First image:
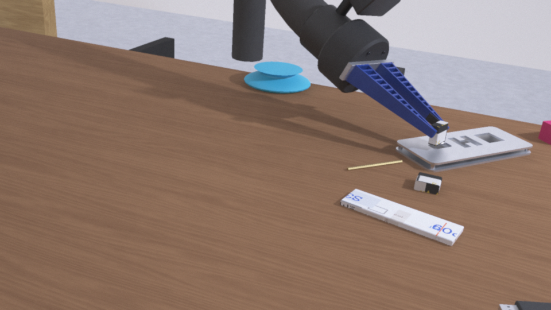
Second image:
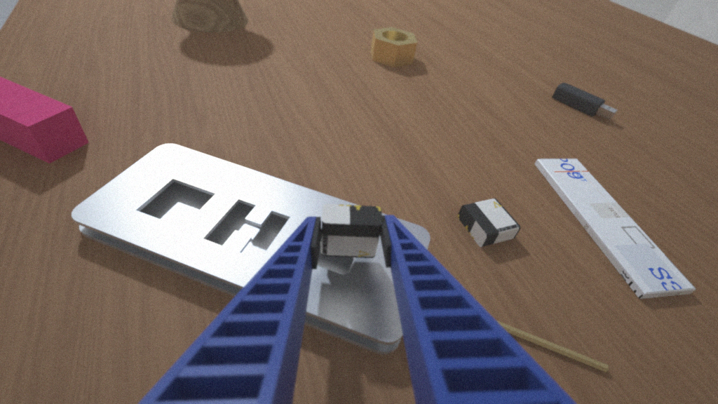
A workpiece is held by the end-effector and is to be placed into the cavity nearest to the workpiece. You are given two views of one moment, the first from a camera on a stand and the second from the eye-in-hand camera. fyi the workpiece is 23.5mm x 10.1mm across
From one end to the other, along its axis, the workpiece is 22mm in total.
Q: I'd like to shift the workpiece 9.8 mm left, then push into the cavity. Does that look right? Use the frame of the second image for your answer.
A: Not yet. Tilt the workpiece's back end 2° to the far side, pivoting on its lower end. Roll it 21° clockwise, as seen from its back end. Then make that move, and guide it straight in.

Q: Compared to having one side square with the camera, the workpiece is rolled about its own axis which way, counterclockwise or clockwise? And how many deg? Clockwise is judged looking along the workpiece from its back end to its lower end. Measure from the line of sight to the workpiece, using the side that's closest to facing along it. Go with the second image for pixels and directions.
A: Counterclockwise, 6°
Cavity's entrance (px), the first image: (440,145)
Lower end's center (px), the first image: (436,142)
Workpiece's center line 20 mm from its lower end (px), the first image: (439,125)
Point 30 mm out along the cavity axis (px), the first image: (445,120)
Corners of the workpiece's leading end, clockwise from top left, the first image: (427,143), (437,138), (445,141), (436,146)
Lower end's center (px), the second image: (348,247)
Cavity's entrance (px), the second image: (324,254)
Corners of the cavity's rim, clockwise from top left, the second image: (305,236), (355,254), (346,274), (293,255)
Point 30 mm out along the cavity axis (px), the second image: (328,207)
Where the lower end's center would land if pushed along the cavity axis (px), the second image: (346,256)
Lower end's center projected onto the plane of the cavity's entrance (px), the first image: (435,147)

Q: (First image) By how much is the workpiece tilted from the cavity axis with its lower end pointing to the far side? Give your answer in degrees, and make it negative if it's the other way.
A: -2

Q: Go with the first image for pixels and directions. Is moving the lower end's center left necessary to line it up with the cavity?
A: No

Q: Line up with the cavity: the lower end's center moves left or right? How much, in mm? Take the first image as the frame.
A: Right, 4.1 mm
